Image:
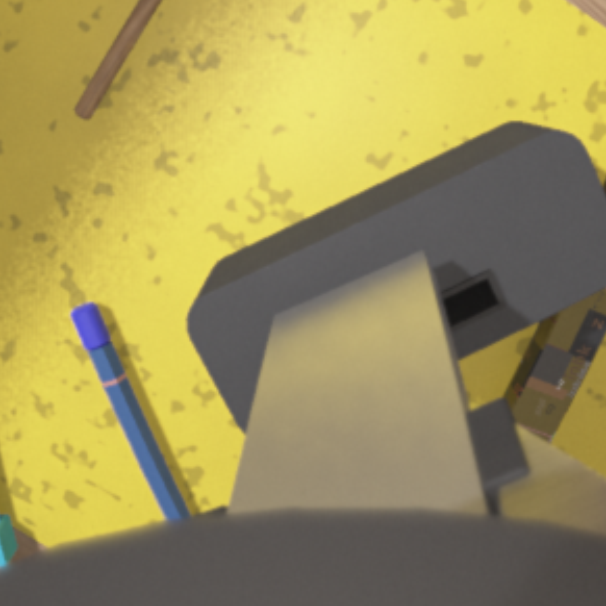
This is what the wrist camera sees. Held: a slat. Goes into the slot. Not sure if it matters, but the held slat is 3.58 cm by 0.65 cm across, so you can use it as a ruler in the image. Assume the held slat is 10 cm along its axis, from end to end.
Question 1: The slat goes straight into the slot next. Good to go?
No. Tilt the slat's rear end 4 degrees to the right and 5 degrees nearer to the camera, pivoting on its tip. Move the slat 12.8 mm to the right and 13.6 mm further from the camera. Then slide it straight in.
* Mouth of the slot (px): [422, 324]
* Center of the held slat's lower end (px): [354, 295]
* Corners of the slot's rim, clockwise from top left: [345, 344], [487, 277], [499, 303], [357, 370]
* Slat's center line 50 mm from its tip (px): [353, 406]
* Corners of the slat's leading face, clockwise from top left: [274, 314], [423, 249], [435, 275], [287, 339]
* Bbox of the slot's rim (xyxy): [345, 277, 499, 370]
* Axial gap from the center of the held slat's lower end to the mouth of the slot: 7.6 mm
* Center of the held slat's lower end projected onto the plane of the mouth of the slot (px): [352, 286]
